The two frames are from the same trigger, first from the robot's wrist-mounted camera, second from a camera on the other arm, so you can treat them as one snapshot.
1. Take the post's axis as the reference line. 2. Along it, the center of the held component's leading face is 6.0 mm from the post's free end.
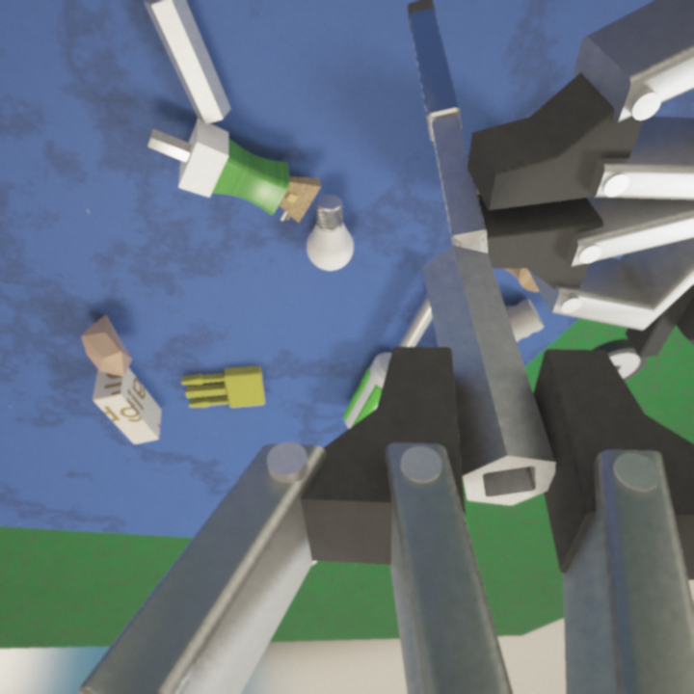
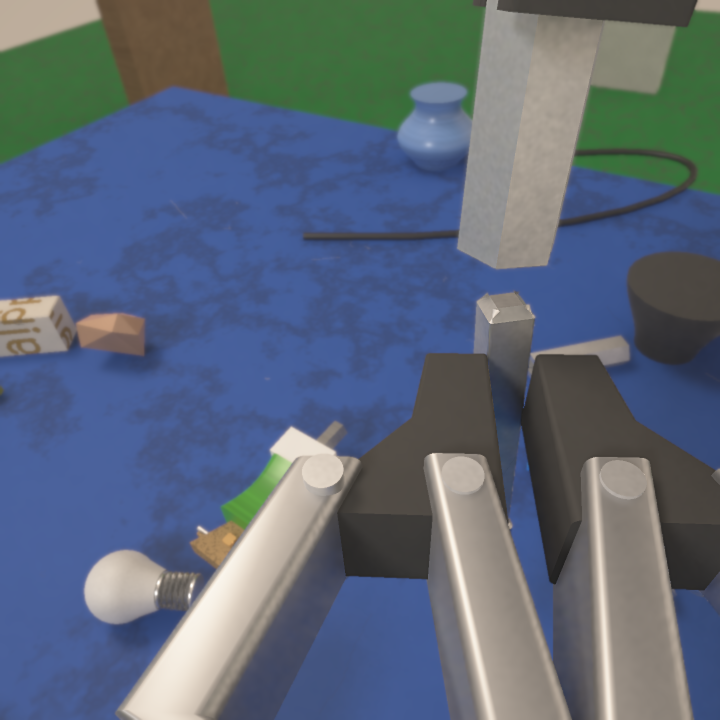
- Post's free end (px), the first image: (471, 250)
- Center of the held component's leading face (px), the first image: (456, 272)
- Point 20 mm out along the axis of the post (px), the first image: (488, 330)
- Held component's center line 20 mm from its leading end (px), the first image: (476, 353)
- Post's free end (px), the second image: (506, 300)
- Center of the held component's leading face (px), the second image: (505, 247)
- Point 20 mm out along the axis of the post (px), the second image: (520, 149)
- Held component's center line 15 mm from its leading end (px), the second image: (525, 133)
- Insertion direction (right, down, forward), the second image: [0.07, 0.81, 0.59]
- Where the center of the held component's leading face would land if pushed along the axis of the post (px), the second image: (502, 287)
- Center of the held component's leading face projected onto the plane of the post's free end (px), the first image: (452, 250)
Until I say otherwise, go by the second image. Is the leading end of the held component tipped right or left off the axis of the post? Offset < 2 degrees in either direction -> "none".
Left
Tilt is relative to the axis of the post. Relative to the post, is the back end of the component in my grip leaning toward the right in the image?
Yes
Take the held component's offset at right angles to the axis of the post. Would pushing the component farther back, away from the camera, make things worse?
Yes
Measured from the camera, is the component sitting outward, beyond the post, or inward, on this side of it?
Outward
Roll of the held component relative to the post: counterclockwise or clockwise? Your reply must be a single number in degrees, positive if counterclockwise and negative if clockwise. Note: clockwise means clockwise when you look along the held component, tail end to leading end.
0
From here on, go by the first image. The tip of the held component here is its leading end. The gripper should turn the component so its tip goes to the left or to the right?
So the tip goes to the right.
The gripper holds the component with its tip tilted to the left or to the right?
The tip is tilted to the left.
